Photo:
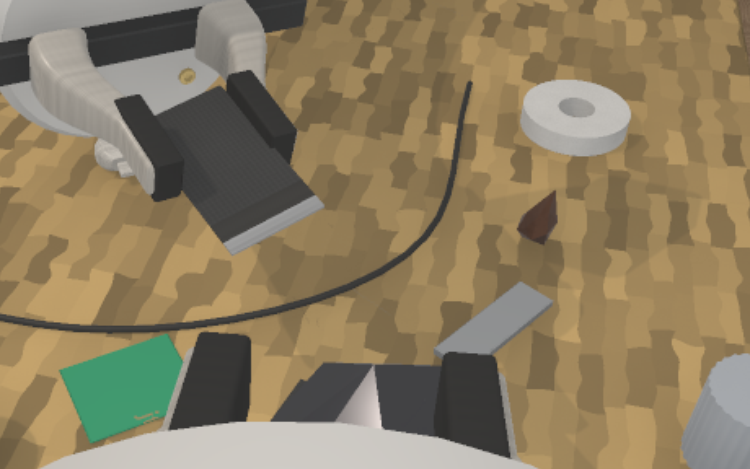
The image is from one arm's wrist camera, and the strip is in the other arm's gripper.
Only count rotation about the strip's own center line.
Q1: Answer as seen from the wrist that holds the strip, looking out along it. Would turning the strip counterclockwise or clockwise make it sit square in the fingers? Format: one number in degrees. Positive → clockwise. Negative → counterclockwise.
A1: -13
